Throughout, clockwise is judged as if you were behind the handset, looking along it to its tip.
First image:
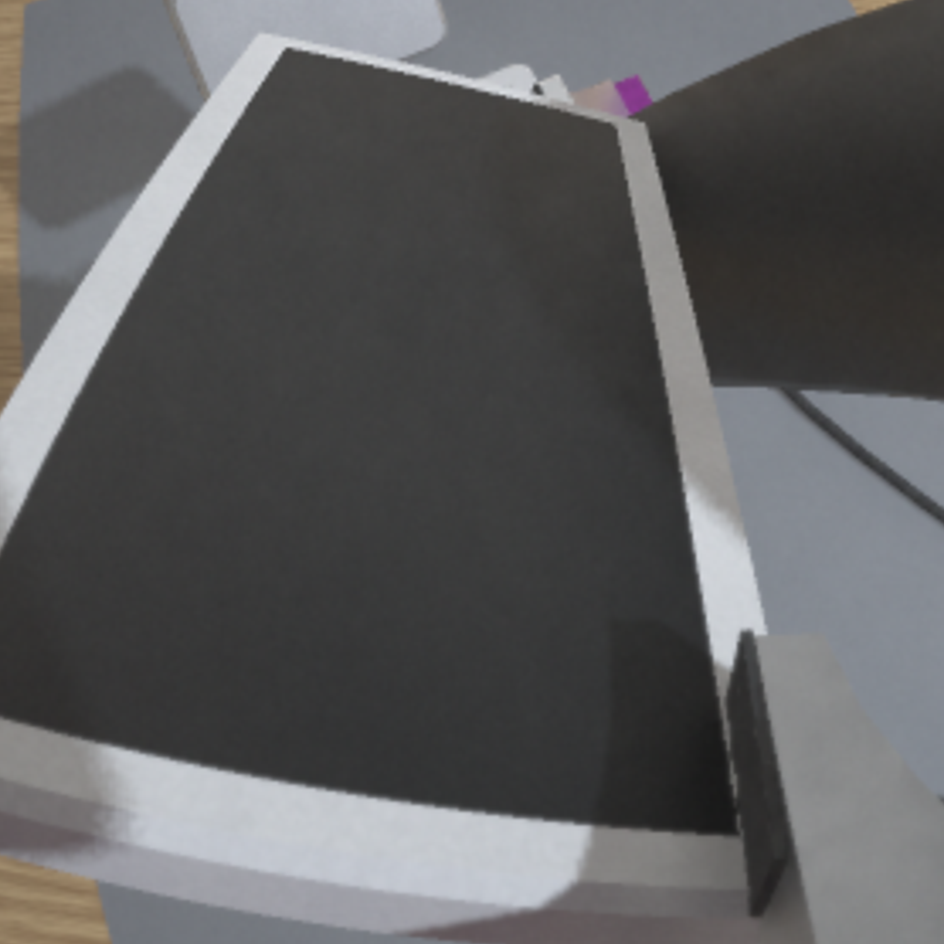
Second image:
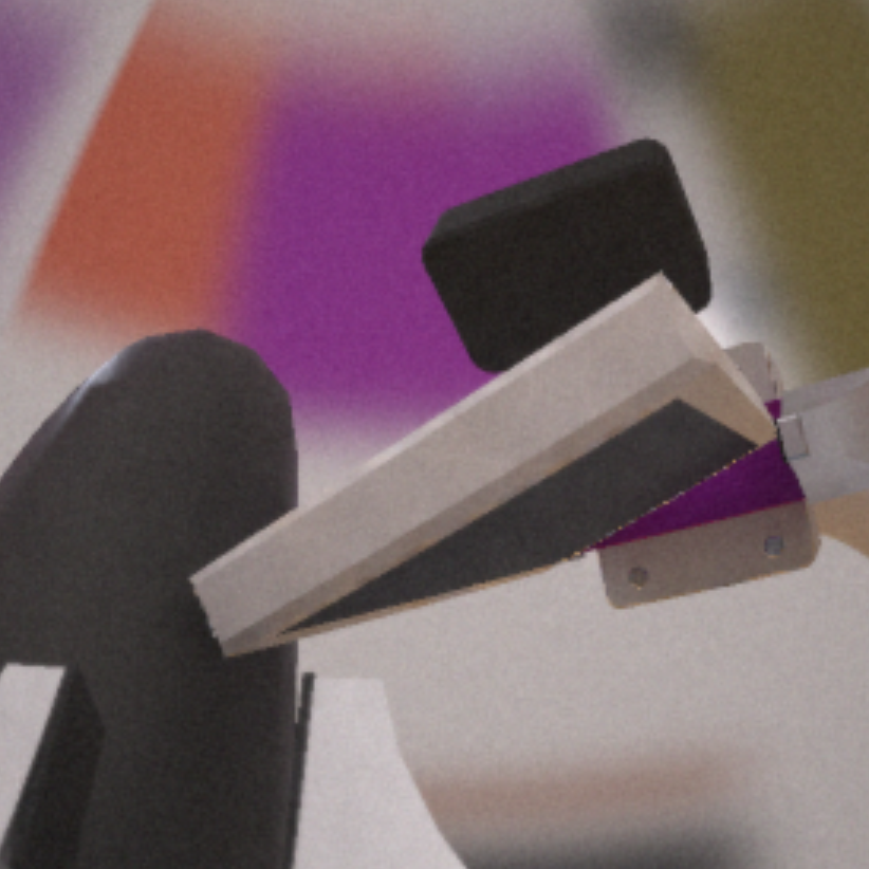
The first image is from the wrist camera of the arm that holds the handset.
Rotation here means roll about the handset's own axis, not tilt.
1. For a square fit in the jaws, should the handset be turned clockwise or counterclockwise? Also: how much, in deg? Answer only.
16° counterclockwise
